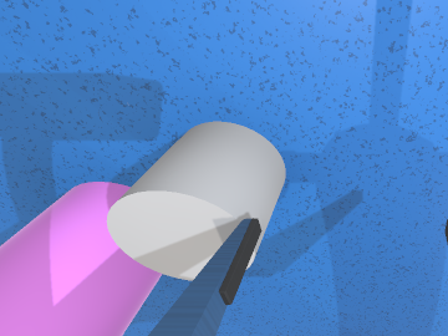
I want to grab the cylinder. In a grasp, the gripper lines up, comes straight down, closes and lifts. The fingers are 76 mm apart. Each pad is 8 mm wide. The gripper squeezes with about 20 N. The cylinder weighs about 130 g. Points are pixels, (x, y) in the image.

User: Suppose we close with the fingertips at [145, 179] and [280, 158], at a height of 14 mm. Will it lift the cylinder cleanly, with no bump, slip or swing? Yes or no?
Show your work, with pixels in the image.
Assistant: Way in: clear.
The fingers overlap it by 39 mm from their tips.
Width at the pads: 58 mm
Once gripped, the pads press on it about 10° from head-on.
Weight: about 130 g
Center of mass: [212, 198], 10 mm horizontally from the middle of where it's gripped
The pads can hold that.
Answer: Yes
